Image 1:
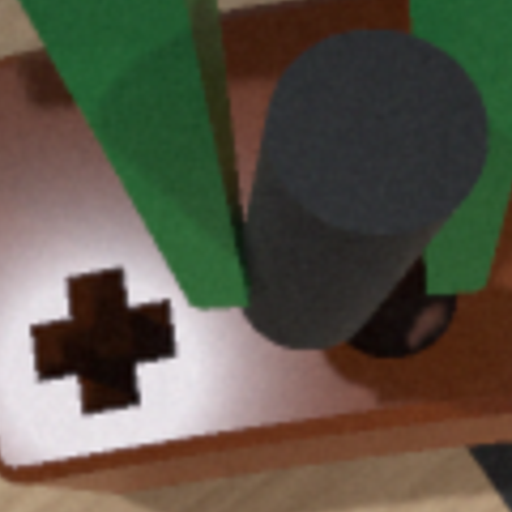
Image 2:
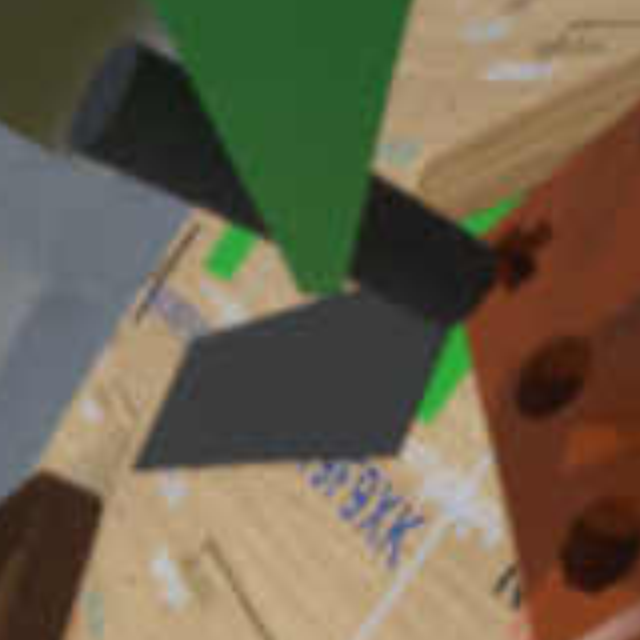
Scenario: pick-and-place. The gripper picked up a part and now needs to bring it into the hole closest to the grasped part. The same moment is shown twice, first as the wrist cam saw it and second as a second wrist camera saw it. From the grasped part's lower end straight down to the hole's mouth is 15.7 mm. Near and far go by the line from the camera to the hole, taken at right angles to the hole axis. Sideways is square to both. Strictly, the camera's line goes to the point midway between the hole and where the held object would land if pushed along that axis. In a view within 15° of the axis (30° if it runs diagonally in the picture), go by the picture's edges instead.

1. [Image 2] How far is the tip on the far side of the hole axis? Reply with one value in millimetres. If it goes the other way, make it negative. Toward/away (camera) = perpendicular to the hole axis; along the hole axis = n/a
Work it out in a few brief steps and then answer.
Tip at (456, 282), hole at (553, 375)
Gap along the axis ≈ 15.7 mm
Pushed straight in, it lands at (541, 349)
Its miss has a component of 25.8 px away from the camera
Scale that way ≈ 4.38 px/mm
Offset = 25.8 / 4.38 = 5.9 mm
So: +5.9
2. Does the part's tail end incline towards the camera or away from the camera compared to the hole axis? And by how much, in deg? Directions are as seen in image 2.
Towards, 11°
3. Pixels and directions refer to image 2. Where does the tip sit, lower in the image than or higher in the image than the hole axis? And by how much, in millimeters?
Higher, 1.7 mm
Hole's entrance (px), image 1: (390, 295)
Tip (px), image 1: (306, 281)
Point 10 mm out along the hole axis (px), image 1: (381, 277)
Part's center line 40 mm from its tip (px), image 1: (358, 171)
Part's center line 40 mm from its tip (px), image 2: (183, 134)
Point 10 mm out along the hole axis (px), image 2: (499, 333)
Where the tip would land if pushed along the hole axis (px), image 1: (329, 308)
